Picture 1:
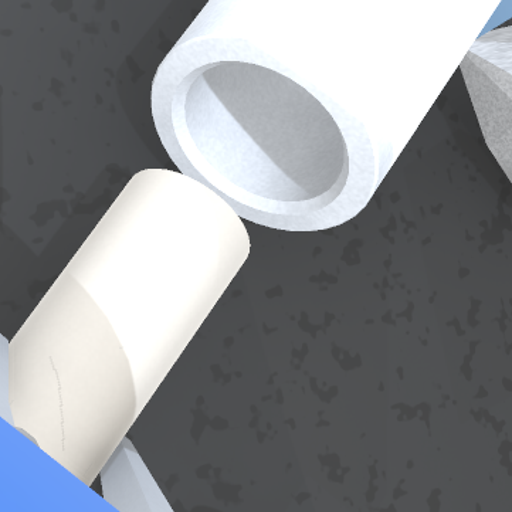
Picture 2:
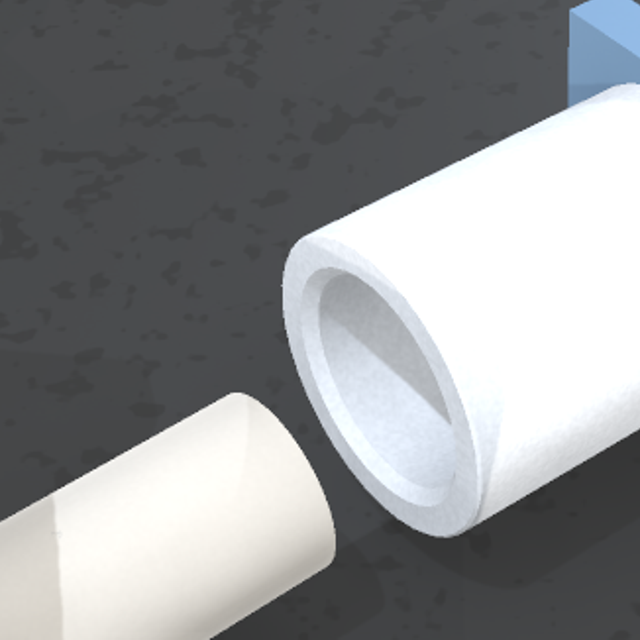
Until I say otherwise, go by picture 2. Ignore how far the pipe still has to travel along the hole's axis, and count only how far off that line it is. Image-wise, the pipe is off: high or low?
Low
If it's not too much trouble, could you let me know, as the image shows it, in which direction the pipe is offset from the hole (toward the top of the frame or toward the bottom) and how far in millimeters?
Toward the bottom of the frame, 4.2 mm
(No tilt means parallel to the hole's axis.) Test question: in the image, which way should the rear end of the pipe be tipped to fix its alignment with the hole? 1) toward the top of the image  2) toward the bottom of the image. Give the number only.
1
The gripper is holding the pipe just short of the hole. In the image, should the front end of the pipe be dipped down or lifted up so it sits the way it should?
down
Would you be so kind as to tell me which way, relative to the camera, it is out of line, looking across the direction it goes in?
Away from the camera
